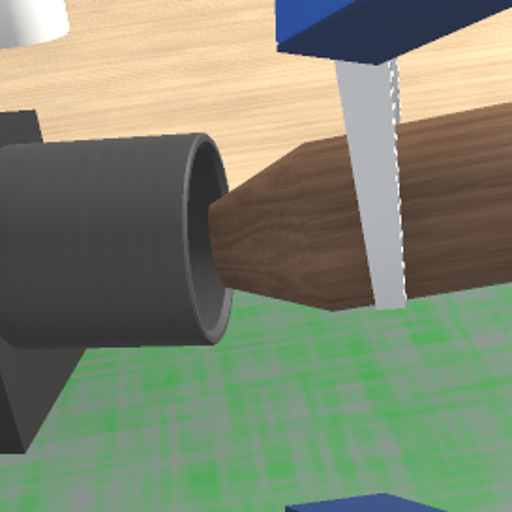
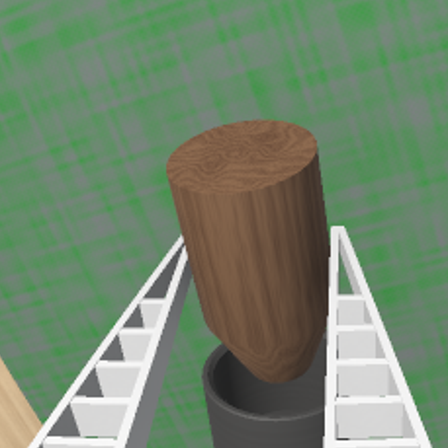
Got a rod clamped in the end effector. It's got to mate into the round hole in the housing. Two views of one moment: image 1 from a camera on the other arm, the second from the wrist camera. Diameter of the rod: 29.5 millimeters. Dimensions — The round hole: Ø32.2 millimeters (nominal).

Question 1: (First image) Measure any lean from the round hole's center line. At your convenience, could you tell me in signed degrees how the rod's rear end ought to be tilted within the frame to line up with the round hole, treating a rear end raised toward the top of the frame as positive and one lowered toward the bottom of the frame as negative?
-8°
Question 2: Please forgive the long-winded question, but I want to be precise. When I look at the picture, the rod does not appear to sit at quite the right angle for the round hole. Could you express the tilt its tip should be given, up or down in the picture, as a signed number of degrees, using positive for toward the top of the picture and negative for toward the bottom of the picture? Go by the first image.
+8°
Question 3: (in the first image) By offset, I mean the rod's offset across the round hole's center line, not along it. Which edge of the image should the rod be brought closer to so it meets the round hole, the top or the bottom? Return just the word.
top
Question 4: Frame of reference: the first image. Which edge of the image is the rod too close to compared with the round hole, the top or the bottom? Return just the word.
bottom
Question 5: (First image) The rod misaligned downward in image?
Yes
